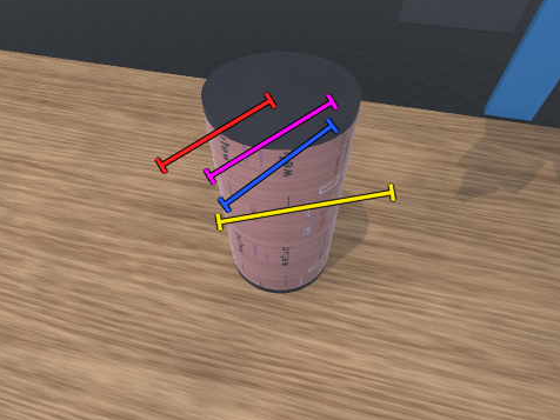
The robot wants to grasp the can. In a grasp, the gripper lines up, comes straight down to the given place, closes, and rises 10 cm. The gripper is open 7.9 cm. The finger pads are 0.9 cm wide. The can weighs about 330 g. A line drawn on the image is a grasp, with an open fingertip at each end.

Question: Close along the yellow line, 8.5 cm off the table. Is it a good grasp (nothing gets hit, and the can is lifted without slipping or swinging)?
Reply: No
